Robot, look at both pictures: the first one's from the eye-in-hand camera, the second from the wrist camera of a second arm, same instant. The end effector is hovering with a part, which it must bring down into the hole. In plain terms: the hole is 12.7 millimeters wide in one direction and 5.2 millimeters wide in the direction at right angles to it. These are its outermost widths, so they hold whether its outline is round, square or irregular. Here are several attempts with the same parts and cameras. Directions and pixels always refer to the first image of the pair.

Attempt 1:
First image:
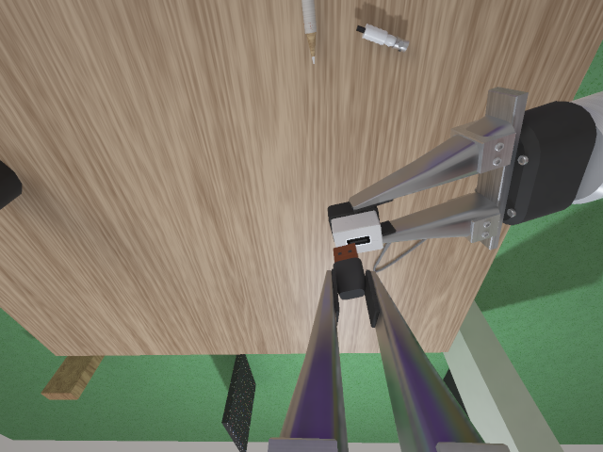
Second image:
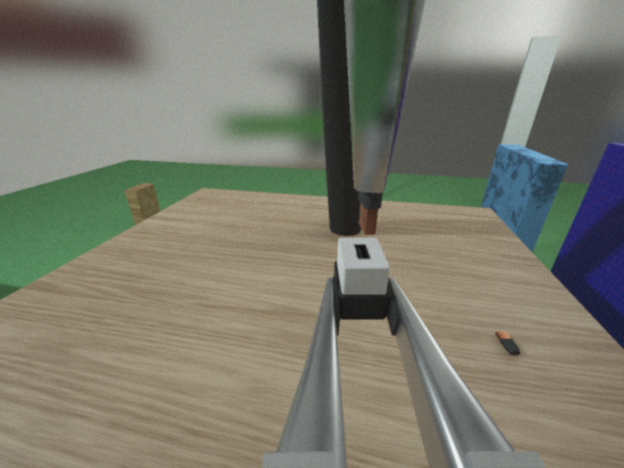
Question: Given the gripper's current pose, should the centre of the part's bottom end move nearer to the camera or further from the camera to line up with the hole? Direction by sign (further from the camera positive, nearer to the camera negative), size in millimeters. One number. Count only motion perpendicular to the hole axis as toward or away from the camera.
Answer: 2.8
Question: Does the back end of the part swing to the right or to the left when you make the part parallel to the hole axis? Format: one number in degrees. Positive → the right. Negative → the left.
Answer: 0
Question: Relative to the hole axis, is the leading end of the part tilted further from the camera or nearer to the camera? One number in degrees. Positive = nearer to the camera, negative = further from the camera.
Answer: 0
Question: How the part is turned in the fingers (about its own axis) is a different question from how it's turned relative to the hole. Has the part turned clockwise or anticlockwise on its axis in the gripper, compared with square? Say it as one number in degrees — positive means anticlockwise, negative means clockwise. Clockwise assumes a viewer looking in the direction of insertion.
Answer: 20
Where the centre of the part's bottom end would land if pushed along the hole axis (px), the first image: x=343, y=240

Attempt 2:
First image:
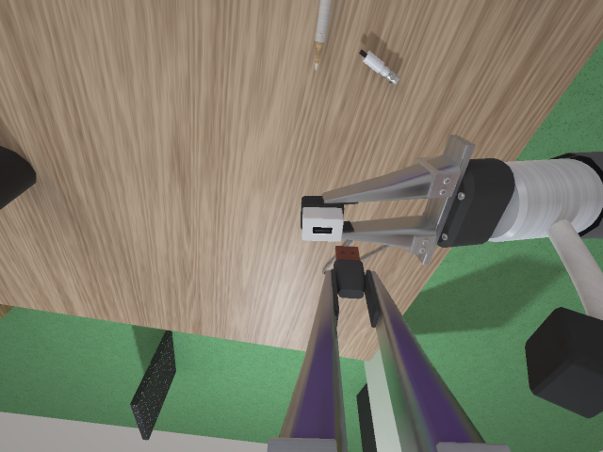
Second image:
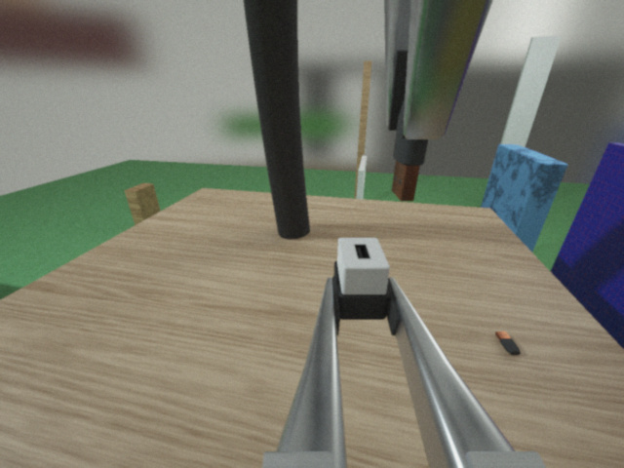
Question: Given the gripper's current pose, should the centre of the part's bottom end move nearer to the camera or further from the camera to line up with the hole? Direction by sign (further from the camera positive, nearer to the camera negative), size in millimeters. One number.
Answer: 8.0
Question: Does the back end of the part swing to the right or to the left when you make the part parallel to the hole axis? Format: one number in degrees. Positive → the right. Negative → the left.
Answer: 1
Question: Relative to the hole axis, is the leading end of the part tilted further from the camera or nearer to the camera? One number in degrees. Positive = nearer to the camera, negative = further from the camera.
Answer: -1
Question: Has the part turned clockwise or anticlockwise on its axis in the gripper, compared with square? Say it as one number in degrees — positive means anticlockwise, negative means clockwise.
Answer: 0
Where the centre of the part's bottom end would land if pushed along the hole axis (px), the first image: x=341, y=218

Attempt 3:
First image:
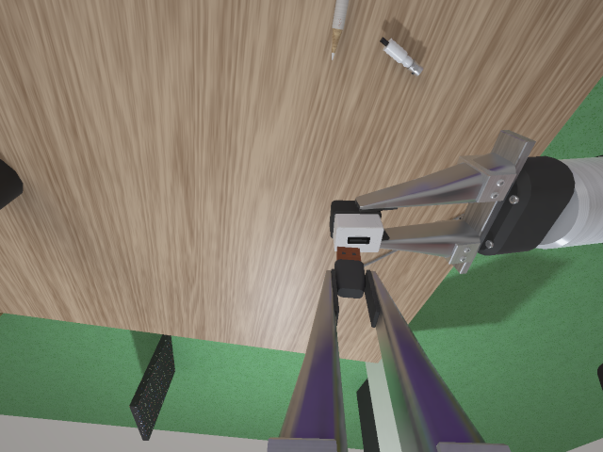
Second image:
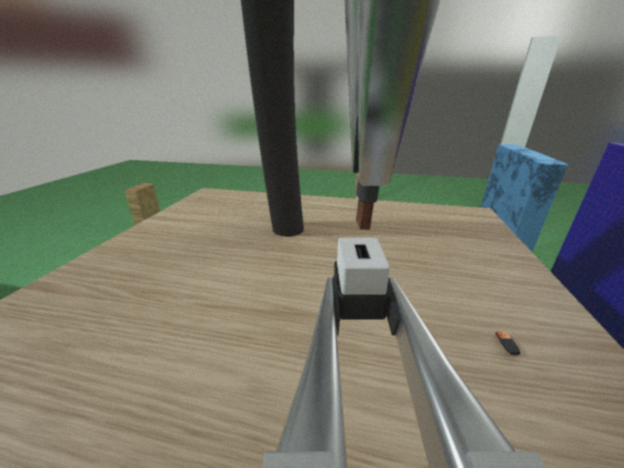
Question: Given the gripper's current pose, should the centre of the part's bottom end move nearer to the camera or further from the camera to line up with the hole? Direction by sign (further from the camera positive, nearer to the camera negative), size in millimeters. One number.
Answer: 2.5
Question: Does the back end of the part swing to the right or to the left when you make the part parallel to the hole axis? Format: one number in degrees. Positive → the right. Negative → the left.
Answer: 4
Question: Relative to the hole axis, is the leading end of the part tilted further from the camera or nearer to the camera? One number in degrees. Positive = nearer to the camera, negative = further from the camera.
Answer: -5
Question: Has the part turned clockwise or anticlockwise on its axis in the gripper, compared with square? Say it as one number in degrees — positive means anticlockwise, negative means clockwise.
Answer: 0
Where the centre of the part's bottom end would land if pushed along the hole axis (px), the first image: x=346, y=239
